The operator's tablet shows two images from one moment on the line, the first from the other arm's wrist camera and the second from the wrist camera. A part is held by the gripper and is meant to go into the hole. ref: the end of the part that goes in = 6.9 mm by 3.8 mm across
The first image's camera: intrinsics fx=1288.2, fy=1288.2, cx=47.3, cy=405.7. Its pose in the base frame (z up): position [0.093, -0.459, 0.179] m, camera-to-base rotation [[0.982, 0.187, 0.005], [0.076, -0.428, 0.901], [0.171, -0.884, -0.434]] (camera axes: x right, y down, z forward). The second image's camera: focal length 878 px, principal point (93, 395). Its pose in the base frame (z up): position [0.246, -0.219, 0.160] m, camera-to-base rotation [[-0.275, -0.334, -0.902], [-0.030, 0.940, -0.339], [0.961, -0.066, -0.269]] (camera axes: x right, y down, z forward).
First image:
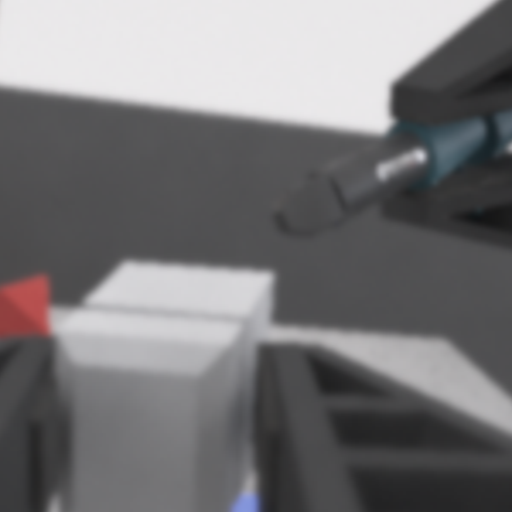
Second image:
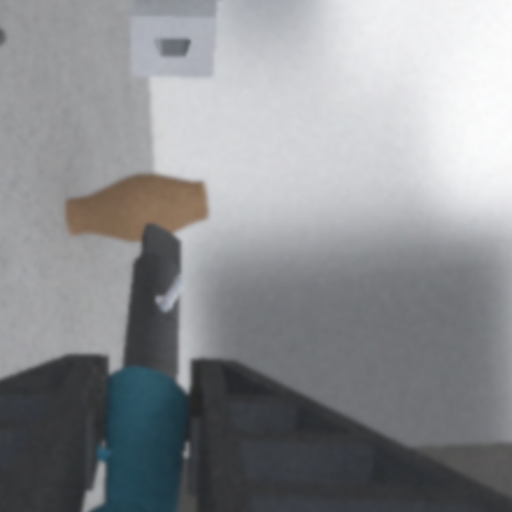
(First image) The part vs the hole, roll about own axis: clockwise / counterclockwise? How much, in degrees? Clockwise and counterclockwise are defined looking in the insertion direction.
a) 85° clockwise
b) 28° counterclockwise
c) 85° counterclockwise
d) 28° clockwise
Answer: d
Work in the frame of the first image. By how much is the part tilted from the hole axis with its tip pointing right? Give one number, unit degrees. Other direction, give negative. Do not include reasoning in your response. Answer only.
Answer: -18
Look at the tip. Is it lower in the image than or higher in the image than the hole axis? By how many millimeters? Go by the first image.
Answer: 2.0 mm higher
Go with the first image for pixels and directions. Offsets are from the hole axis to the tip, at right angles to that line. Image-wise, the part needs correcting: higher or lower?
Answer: Lower
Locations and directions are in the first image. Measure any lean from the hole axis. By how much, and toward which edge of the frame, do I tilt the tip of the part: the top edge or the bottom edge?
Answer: 3° toward the top edge
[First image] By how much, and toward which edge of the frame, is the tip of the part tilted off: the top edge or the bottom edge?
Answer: 3° toward the bottom edge
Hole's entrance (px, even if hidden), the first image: (194, 354)
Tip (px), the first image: (280, 222)
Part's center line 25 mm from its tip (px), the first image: (359, 181)
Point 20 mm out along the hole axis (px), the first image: (231, 299)
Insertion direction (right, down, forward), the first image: [-0.30, 0.34, -0.89]
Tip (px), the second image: (159, 231)
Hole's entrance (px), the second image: (172, 48)
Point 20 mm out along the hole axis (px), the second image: (163, 114)
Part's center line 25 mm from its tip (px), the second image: (154, 312)
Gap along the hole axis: 50.8 mm
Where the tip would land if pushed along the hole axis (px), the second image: (182, 44)
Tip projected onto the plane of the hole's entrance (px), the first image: (204, 335)
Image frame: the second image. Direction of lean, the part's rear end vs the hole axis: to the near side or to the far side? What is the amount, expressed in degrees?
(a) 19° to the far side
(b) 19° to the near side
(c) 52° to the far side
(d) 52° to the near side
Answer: b
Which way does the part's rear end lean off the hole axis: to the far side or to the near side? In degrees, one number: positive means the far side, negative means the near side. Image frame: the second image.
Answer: -19
